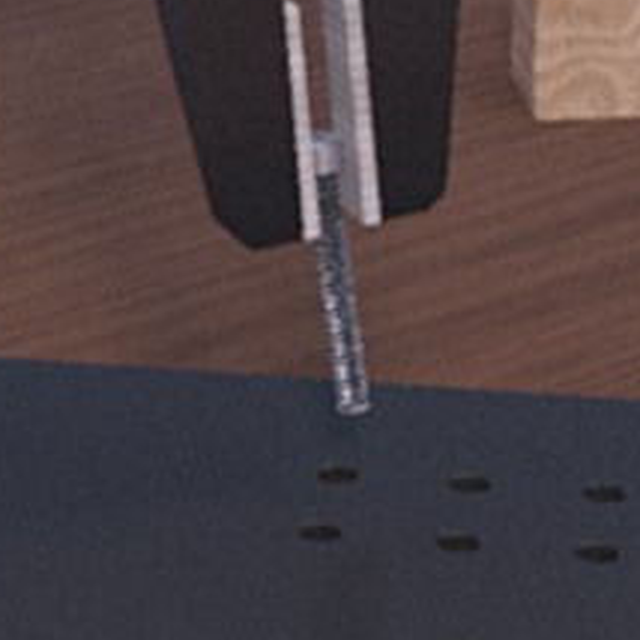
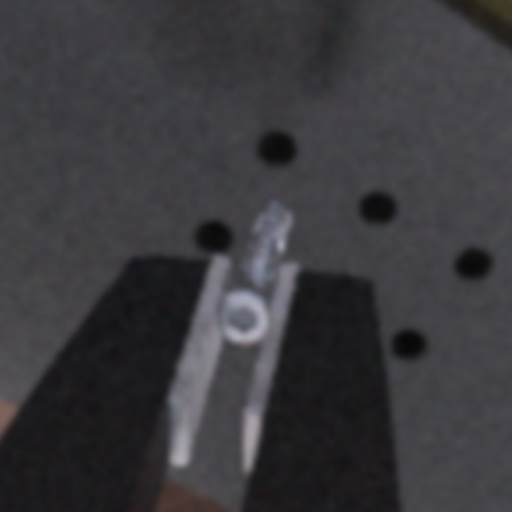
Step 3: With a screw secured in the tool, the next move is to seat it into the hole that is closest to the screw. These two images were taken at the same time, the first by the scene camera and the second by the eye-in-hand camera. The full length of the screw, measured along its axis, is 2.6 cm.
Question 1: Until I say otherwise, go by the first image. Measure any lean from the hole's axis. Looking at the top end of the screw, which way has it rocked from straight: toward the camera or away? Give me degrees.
Away from the camera, 6°

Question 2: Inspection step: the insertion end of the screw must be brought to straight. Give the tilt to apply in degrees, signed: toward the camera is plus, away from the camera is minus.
-6°

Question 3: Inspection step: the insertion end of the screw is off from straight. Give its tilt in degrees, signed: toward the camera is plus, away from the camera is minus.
6°

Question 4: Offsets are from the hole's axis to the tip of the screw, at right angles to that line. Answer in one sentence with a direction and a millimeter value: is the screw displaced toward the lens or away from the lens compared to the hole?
It is displaced 3 mm toward the lens.

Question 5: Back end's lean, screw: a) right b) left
b

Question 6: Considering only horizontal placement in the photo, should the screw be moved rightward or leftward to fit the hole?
It should be moved leftward.
